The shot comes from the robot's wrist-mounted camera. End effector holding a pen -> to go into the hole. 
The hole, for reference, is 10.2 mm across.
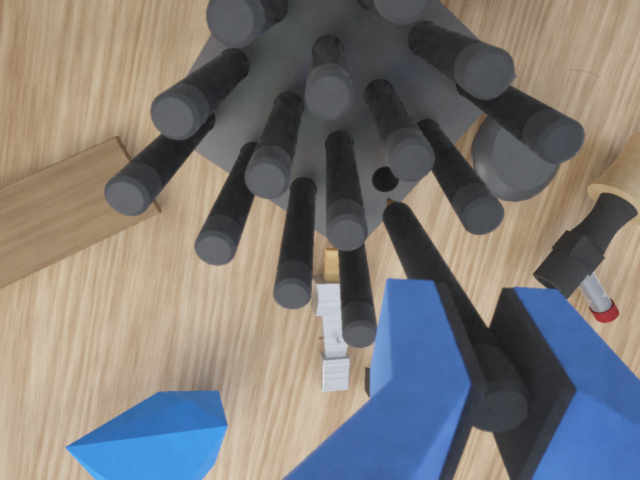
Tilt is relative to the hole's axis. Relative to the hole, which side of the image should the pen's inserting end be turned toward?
Right
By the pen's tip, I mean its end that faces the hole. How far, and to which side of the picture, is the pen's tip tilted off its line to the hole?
3.8° to the left
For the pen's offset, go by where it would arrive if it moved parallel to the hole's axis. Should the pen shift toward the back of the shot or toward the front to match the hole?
Toward the front
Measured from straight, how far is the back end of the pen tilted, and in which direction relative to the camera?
6.8°, toward the camera
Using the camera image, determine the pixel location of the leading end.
[388, 199]
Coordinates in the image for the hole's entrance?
[385, 179]
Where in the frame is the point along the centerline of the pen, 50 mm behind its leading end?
[420, 258]
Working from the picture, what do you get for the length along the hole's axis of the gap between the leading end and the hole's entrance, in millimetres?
11 mm
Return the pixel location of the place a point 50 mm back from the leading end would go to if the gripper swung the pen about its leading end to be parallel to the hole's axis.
[412, 282]
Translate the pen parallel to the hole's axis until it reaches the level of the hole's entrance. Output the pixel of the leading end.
[384, 186]
